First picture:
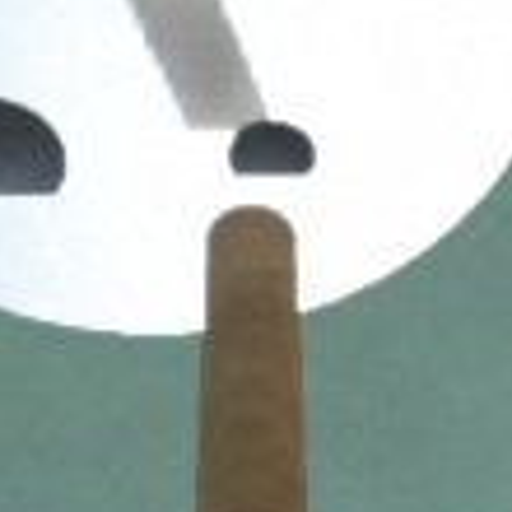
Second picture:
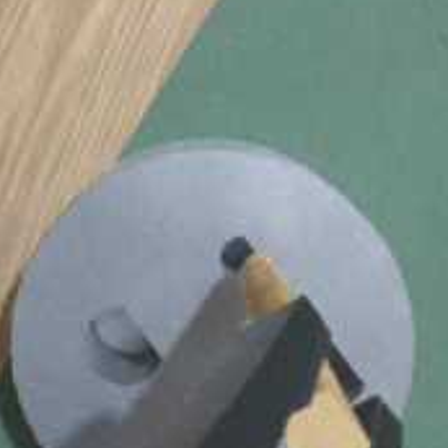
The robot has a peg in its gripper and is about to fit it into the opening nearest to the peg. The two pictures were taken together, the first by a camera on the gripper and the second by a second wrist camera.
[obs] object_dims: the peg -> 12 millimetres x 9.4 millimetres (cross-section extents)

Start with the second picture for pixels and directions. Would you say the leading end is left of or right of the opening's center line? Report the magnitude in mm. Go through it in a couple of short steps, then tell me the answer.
Leading end at (264, 276), opening at (243, 260)
Gap along the axis ≈ 15.3 mm
Pushed straight in, it lands at (258, 262)
Its miss has a component of 15.2 px right
Scale that way ≈ 3.95 px/mm
Offset = 15.2 / 3.95 = 3.8 mm
=> Right, 3.8 mm
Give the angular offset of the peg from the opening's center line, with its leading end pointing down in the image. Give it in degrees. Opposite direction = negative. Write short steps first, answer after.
Leading end at (264, 276)
50 mm back along its center line: (290, 340)
If it were straight, that would be at (290, 340)
The difference has a component of 0.0 px up in the image
At about 5.33 px/mm, that's 0.0 / 5.33 = 0.0 mm
Its back end leans asin(0.0 / 50) = 0° that way
=> 0
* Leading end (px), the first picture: (251, 240)
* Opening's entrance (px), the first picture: (272, 156)
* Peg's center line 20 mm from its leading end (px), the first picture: (251, 341)
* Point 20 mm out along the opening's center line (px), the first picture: (273, 245)
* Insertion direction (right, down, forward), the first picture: [0.00, -0.79, 0.61]
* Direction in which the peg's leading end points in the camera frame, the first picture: [0.00, -0.79, 0.61]
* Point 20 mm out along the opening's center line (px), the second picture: (249, 278)
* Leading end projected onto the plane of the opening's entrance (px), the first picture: (251, 173)
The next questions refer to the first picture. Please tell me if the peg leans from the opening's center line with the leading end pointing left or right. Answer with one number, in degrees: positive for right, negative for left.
0
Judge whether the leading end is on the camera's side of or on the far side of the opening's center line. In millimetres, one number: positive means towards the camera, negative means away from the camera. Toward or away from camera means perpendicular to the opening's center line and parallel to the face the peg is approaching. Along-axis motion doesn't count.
-2.7
